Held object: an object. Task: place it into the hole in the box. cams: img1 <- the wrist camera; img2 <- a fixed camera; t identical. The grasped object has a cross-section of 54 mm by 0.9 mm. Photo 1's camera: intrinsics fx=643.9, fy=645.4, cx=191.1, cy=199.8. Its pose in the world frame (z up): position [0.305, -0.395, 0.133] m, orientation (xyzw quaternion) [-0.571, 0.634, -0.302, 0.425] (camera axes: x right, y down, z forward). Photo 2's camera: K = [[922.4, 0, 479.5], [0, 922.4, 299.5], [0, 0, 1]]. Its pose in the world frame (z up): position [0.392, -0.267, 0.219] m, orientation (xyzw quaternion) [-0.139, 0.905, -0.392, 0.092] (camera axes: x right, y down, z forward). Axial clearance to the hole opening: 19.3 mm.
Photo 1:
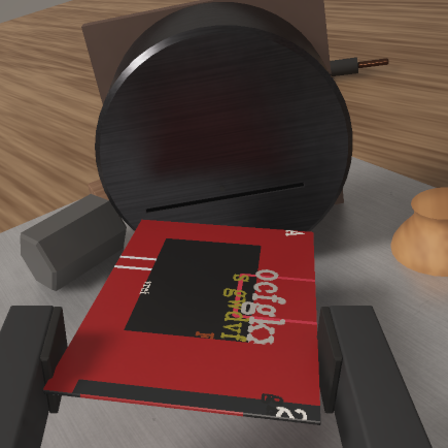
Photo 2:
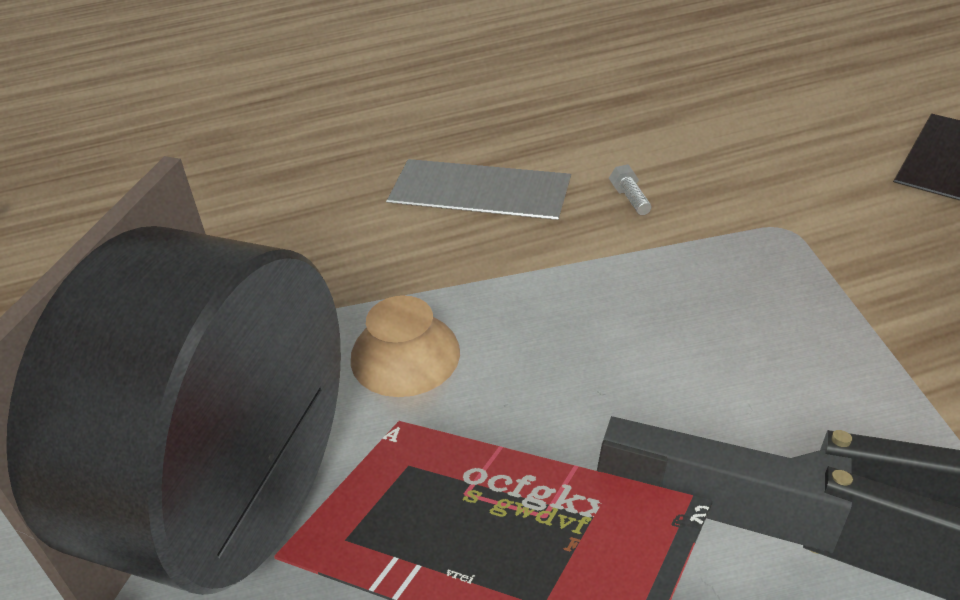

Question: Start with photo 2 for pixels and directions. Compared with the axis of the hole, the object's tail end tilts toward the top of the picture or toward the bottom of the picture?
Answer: Down

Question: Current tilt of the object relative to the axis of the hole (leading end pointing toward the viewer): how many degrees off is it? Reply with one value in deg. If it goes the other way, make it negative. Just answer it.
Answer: -10

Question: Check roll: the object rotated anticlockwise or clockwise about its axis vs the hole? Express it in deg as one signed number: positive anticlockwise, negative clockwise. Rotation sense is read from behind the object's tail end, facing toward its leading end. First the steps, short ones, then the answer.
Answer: Across its leading end, its midline runs from (277, 553) to (395, 424)
Matched to the hole, that would run from (283, 567) to (392, 410)
So it's rolled about 11° clockwise
Answer: -11

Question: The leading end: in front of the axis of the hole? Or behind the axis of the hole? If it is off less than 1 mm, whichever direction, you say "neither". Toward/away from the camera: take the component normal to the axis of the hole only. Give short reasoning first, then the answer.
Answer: Photo 2: leading end at (341, 483), hole at (273, 466)
Photo 1: leading end at (225, 226), hole at (224, 198)
Let g be the gap along the axis, d the offset away from photo 2's camera, and s the offset downward in photo 2
s ≈ 0.0 mm
In photo 2 it looks 17.3 mm out along the axis: 0.9 g + 0.44 d = 17.3
In photo 1 it looks 0.0 mm across the axis (right is positive): 0.62 d - 0.78 s = 0.0
Solving: g = 19.2 mm, d = 0.0 mm
Answer: neither

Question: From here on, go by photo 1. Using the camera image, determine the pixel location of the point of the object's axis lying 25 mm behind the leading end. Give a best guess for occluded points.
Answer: (216, 262)

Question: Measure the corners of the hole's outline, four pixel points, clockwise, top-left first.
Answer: (148, 209), (300, 183), (300, 186), (149, 212)

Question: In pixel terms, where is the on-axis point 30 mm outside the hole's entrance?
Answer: (227, 244)

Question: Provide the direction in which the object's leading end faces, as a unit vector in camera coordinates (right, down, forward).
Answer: [0.16, -0.36, 0.92]

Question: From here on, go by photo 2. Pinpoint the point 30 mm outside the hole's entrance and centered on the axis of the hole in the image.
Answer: (380, 493)

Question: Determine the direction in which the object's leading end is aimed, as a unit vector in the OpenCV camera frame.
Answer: [-0.88, -0.16, 0.44]

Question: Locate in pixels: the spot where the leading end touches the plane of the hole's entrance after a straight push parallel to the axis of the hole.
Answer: (273, 465)

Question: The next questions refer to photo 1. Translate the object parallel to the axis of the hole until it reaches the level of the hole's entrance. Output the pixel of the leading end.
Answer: (224, 198)
